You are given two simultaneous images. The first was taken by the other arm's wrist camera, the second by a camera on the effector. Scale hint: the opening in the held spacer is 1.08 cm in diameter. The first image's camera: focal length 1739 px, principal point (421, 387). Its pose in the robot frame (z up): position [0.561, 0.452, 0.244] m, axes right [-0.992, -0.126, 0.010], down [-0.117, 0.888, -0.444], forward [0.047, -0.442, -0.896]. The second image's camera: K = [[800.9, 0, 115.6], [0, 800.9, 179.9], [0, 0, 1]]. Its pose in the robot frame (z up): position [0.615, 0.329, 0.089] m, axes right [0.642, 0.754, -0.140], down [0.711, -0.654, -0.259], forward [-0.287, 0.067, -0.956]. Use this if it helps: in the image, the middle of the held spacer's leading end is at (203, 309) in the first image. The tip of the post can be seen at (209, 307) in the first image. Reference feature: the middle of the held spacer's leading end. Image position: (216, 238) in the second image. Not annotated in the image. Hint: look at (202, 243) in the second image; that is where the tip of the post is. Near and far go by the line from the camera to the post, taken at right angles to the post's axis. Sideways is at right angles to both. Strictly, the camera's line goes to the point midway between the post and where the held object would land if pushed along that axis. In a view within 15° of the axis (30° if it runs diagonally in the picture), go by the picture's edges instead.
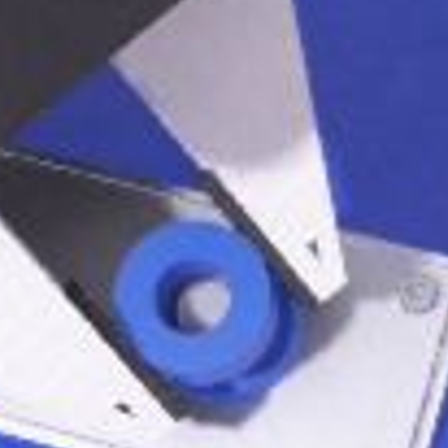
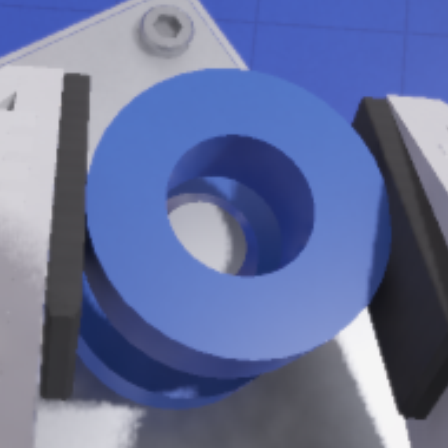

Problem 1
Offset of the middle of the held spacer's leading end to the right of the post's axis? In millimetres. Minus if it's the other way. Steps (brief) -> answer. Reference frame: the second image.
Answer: Leading end at (216, 238), post at (202, 243)
Gap along the axis ≈ 1.2 mm
Pushed straight on, it lands at (213, 243)
Its miss has a component of 9.2 px to the right
Scale that way ≈ 12.44 px/mm
Offset = 9.2 / 12.44 = 0.7 mm
=> 0.7

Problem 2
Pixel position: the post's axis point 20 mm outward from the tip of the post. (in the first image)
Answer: (181, 270)

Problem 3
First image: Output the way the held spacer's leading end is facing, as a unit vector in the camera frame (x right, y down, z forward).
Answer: [0.08, 0.19, 0.98]

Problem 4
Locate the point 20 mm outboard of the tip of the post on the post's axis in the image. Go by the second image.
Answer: (267, 134)

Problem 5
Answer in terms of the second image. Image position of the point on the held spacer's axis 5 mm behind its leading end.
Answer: (231, 216)

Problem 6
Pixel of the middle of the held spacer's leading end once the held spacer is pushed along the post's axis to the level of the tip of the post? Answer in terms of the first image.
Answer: (205, 311)

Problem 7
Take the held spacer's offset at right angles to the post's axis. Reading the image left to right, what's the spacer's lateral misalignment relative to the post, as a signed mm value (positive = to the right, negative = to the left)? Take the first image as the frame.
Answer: -0.6 mm

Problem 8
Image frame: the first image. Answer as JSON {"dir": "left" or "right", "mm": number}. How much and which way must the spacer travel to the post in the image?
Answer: {"dir": "right", "mm": 0.6}
